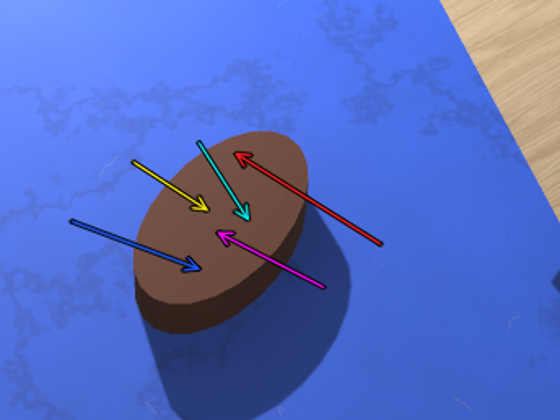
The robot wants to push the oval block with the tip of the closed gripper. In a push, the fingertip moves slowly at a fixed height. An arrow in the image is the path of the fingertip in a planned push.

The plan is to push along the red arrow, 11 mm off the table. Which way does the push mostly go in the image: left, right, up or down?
left

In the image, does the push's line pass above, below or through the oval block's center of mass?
Above it

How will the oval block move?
It slides, and turns counterclockwise by about 40° (seen from above).
